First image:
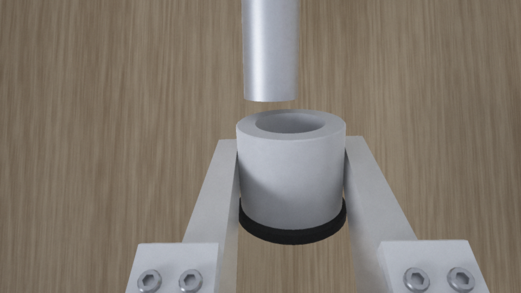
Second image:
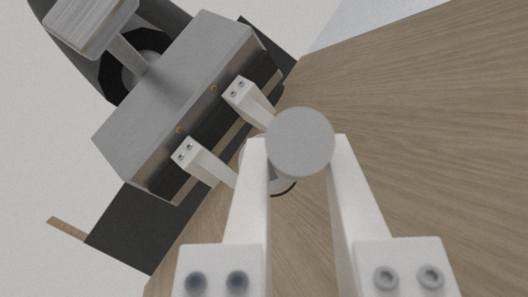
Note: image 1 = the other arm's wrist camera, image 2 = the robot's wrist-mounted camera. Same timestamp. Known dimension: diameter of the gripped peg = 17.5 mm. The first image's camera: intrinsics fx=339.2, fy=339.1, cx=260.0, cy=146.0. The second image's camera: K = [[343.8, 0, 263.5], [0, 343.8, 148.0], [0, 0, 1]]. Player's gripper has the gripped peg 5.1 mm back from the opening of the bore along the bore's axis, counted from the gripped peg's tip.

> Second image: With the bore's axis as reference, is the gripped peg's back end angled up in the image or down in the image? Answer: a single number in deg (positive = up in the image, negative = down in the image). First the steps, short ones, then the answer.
Tip at [290, 165]
50 mm back along its center line: [293, 157]
If it were straight, that would be at [288, 148]
The difference has a component of 8.8 px down in the image
At about 2.63 px/mm, that's 8.8 / 2.63 = 3.3 mm
Its back end leans asin(3.3 / 50) = 4° that way, so its tip points up in the image
Final answer: -4

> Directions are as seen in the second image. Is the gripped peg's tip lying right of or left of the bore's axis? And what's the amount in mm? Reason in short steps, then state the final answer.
Tip at [290, 165], bore at [267, 162]
Gap along the axis ≈ 5.1 mm
Pushed straight in, it lands at [290, 166]
Its miss has a component of 23.3 px right
Scale that way ≈ 1.87 px/mm
Offset = 23.3 / 1.87 = 12.5 mm
Final answer: 12.5 mm right

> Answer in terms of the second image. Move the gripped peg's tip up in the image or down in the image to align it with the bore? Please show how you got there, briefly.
Tip at [290, 165], bore at [267, 162]
Gap along the axis ≈ 5.1 mm
Pushed straight in, it lands at [290, 166]
Its miss has a component of 5.1 px down in the image
Scale that way ≈ 1.85 px/mm
Offset = 5.1 / 1.85 = 2.8 mm
Final answer: Up

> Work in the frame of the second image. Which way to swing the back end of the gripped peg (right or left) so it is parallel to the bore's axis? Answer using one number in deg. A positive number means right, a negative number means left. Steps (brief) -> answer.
Tip at [290, 165]
50 mm back along its center line: [293, 157]
If it were straight, that would be at [288, 148]
The difference has a component of 5.6 px right
At about 2.67 px/mm, that's 5.6 / 2.67 = 2.1 mm
Its back end leans asin(2.1 / 50) = 2° that way, so its tip points left
Final answer: -2
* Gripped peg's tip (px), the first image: [270, 97]
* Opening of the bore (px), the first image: [290, 122]
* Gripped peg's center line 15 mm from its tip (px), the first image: [270, 49]
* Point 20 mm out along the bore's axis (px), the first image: [289, 52]
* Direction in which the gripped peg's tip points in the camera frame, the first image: [0.01, 0.96, 0.28]
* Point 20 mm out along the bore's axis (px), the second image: [264, 156]
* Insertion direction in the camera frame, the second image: [0.10, 0.18, 0.98]
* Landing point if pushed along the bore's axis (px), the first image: [271, 112]

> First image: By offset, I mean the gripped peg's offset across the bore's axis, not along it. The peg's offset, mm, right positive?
-5.8 mm

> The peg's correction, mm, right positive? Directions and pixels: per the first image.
5.8 mm
